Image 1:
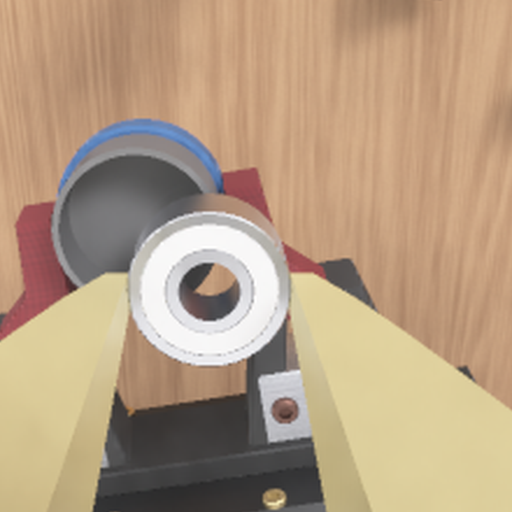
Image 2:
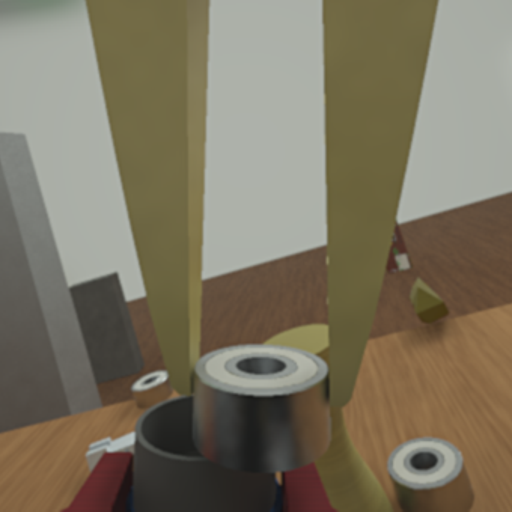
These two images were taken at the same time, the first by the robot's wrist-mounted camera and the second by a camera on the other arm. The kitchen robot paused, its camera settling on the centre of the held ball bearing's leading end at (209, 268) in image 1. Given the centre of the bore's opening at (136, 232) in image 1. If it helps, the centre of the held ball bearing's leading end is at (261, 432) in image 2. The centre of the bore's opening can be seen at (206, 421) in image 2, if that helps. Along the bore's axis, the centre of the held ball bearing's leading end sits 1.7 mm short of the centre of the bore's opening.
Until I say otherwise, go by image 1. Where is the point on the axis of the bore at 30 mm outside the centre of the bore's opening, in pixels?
(122, 285)
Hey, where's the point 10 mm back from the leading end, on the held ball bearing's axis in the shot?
(209, 285)
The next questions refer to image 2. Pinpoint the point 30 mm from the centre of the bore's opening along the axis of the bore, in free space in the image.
(207, 285)
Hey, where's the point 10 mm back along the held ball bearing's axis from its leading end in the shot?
(261, 382)
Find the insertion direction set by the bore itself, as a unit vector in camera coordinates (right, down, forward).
[0.00, 0.99, -0.11]
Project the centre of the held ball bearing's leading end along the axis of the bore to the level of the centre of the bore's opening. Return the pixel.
(261, 441)
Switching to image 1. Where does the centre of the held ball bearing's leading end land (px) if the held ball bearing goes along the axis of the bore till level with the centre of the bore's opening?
(209, 265)
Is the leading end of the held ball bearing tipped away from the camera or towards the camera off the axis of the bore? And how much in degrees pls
0°
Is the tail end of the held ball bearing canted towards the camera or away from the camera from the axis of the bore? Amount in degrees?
0°
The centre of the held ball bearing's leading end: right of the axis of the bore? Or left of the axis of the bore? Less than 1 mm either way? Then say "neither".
right
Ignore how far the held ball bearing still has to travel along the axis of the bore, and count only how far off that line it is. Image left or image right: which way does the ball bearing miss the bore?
Image right
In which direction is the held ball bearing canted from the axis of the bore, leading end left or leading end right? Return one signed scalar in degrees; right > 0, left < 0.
0
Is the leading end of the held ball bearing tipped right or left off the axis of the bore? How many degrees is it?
0°
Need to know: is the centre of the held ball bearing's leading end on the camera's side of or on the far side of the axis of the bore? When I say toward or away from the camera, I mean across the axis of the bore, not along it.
far side
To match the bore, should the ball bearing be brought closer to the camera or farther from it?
Closer
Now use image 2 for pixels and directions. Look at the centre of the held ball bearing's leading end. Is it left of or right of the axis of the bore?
right
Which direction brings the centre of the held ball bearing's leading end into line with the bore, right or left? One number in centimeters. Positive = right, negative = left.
-1.20
